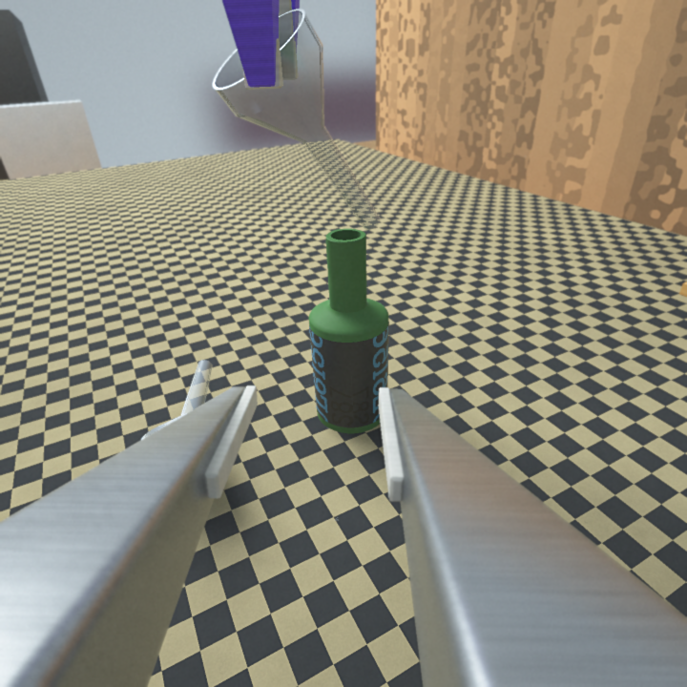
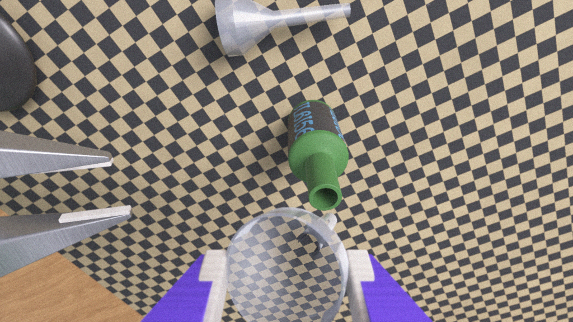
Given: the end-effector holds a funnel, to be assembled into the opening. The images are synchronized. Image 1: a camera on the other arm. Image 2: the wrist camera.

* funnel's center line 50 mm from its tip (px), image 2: [305, 247]
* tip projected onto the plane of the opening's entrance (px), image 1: [372, 232]
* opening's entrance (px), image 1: [345, 234]
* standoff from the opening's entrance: 4 mm
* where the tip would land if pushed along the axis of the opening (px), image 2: [328, 214]
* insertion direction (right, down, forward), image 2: [0.00, -0.51, 0.86]
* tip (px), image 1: [372, 222]
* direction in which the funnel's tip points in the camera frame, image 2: [0.31, -0.02, 0.95]
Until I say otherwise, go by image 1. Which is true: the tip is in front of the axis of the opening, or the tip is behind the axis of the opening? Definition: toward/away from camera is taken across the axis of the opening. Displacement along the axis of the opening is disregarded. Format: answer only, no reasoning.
behind
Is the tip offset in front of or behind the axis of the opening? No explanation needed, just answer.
behind
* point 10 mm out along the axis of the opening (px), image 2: [327, 210]
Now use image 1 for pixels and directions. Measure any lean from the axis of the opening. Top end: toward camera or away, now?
toward
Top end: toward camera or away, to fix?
away
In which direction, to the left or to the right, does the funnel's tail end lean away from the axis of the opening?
left
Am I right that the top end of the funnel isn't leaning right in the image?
Yes
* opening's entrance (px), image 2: [325, 198]
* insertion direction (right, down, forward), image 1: [0.04, 0.84, 0.54]
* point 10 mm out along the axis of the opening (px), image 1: [345, 211]
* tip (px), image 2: [329, 220]
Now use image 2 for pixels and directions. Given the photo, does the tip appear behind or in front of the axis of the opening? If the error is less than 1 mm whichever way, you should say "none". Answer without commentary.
behind
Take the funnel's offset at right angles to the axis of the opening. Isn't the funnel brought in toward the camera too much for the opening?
No
